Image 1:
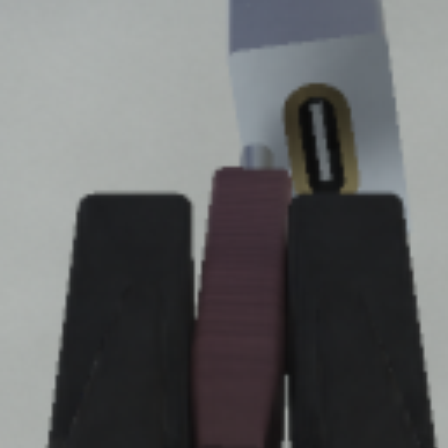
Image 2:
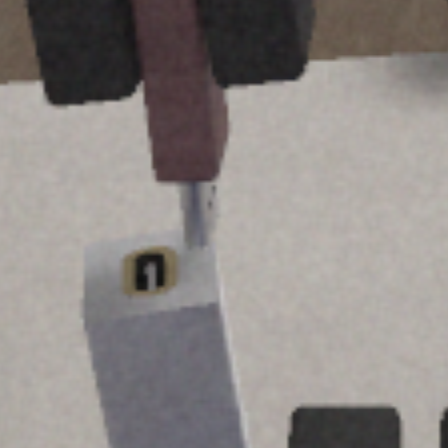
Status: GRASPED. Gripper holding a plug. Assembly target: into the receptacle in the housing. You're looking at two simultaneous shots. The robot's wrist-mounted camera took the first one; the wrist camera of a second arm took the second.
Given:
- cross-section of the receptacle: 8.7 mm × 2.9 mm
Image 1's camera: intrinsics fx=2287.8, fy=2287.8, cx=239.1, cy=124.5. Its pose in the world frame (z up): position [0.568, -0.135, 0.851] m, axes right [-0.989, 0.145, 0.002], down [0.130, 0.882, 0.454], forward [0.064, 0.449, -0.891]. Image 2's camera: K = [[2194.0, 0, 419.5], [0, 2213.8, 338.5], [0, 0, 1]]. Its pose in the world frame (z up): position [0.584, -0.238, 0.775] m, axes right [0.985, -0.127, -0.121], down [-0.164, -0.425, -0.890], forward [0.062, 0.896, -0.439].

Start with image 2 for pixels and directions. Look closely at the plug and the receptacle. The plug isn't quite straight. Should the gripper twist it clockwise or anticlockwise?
anticlockwise

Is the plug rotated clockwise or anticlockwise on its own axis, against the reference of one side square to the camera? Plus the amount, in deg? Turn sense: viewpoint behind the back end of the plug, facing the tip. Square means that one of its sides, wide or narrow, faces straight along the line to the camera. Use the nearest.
clockwise, 9°

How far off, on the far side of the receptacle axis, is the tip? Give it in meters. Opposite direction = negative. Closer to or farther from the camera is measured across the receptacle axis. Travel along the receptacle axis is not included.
0.002

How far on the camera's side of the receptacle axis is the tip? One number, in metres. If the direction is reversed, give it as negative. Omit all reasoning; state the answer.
-0.002

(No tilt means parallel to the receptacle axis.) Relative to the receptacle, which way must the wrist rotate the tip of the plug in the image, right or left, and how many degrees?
Right, 3 degrees

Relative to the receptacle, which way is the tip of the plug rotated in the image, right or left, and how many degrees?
Left, 3 degrees

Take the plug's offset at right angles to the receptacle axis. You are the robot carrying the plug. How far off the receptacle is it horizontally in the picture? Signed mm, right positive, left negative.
+5 mm

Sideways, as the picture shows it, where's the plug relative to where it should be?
Too far right
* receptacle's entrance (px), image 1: (321, 147)
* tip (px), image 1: (256, 190)
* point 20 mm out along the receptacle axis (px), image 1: (331, 281)
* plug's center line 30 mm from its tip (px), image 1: (237, 414)
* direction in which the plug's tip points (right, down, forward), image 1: [0.05, -0.46, 0.89]
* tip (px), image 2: (202, 231)
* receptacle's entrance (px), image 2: (149, 271)
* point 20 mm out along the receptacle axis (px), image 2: (109, 60)
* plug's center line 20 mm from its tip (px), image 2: (176, 18)
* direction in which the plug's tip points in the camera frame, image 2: [0.07, 0.90, 0.44]
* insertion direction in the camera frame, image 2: [0.12, 0.89, 0.44]
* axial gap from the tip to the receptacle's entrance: 0.002 m
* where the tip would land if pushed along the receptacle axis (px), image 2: (206, 254)
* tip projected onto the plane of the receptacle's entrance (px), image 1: (256, 176)

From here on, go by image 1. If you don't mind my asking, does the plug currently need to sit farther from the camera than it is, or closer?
closer

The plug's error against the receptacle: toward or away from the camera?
Away
